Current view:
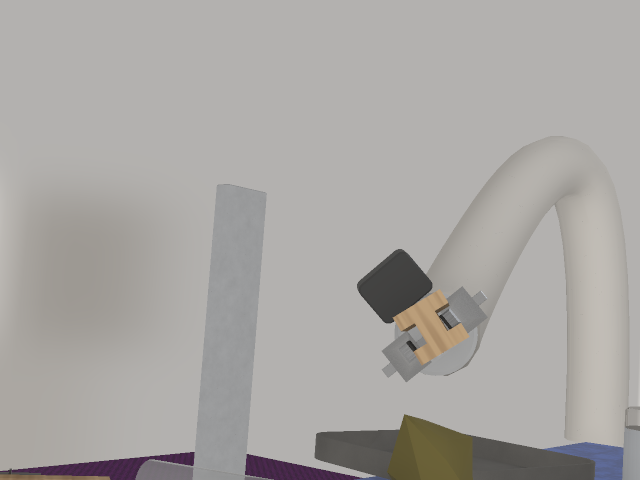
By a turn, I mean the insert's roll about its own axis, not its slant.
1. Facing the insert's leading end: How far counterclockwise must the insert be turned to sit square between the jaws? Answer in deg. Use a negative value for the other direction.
7
